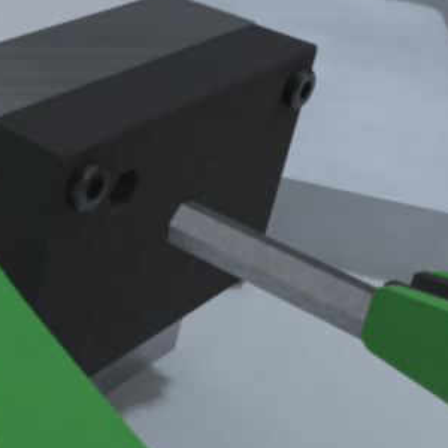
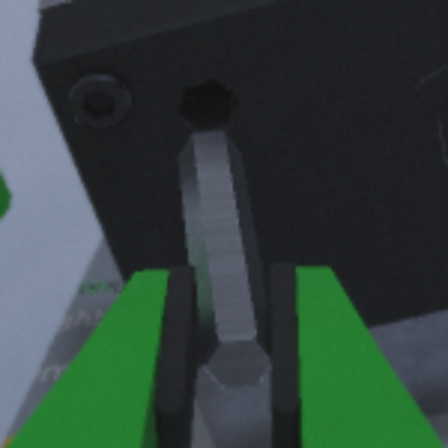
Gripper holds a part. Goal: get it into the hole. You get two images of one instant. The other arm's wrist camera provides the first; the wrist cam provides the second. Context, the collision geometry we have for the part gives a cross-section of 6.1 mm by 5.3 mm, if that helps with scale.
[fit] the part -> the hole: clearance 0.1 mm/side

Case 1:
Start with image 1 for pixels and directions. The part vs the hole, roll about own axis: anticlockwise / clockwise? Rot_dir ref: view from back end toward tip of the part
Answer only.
Clockwise

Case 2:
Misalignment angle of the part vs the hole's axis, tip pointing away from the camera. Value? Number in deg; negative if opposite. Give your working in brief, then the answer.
If it were straight, the part would be seen about 67° from end-on
It's seen about 70° from end-on
Its back end leans 70 - 67 = 3° further from the camera, so its tip points nearer to the camera
So: -3
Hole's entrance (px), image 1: x=124, y=191
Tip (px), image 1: x=177, y=219
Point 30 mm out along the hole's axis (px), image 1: x=349, y=309
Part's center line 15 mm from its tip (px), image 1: x=294, y=277
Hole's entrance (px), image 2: x=208, y=107
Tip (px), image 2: x=209, y=153
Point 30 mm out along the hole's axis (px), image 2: x=211, y=297
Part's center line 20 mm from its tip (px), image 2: x=227, y=281
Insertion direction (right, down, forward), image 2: [0.00, -0.48, 0.88]
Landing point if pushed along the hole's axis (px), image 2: x=208, y=108
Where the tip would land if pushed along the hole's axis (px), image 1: x=124, y=191
